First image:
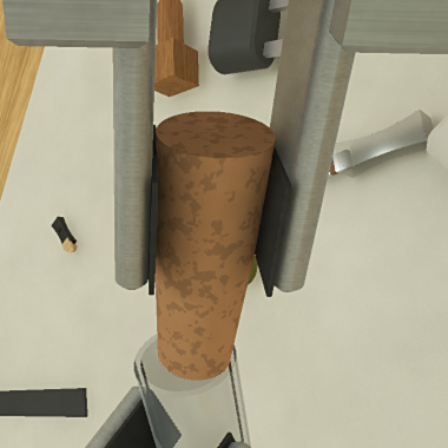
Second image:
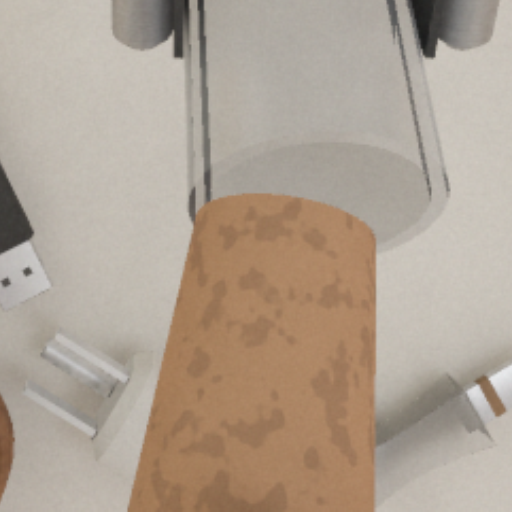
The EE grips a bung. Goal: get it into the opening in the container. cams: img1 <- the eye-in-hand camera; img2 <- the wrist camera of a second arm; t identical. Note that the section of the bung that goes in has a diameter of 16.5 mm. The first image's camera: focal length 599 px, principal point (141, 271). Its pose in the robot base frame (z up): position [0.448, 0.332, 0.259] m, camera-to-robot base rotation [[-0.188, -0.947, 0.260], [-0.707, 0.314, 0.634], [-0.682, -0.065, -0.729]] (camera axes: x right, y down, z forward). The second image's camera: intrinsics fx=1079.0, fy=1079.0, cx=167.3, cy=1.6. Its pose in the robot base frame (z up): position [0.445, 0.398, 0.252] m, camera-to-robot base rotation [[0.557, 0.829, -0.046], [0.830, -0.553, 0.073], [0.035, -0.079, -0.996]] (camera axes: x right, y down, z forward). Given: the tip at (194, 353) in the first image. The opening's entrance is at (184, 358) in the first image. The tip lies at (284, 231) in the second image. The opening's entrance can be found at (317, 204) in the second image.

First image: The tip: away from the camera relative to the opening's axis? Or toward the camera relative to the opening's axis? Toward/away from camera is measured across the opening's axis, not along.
Toward

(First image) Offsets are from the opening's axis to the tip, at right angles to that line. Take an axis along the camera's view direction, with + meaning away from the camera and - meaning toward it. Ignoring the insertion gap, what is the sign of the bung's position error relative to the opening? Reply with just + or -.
-

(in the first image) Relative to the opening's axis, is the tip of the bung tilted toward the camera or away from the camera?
Away

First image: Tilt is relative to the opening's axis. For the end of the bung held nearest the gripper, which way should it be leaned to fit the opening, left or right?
left

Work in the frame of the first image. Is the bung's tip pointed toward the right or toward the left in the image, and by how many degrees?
Toward the left, 13°

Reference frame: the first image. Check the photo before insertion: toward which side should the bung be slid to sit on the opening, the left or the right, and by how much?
The left, 2.0 mm

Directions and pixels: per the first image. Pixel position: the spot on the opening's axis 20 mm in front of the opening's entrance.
(165, 275)

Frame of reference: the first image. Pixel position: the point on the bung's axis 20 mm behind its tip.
(202, 268)

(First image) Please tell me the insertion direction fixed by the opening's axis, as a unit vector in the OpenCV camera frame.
[0.20, 0.81, 0.55]

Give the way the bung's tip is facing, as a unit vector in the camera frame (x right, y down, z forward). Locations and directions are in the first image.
[-0.02, 0.81, 0.58]

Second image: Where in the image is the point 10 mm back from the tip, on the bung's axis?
(269, 362)

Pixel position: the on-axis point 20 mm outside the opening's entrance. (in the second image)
(348, 471)

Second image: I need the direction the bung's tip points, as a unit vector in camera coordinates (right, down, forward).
[0.17, -0.83, 0.54]

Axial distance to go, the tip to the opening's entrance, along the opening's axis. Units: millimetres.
2.2 mm

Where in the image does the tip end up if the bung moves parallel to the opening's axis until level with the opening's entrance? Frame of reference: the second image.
(282, 206)

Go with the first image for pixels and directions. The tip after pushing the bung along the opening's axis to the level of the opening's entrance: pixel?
(195, 362)
